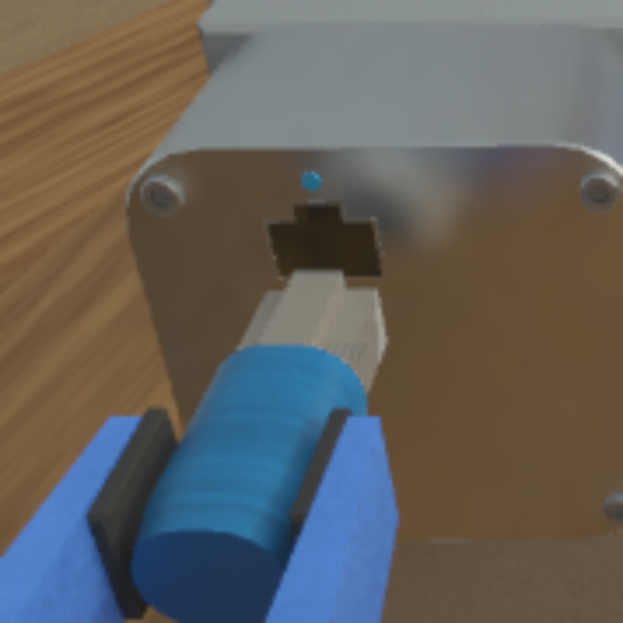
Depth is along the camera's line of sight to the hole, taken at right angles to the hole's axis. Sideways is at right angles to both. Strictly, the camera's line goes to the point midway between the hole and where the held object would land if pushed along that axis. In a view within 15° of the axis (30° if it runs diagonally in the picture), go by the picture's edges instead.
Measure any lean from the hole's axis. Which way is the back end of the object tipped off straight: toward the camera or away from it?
The back end is tipped away from the camera.
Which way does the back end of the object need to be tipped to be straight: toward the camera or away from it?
The back end needs to be tipped toward the camera.
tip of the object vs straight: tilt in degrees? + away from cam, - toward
-2°
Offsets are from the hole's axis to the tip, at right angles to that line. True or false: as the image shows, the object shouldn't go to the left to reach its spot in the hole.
False
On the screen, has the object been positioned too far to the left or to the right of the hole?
It has been positioned too far to the right.
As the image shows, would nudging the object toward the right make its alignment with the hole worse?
Yes
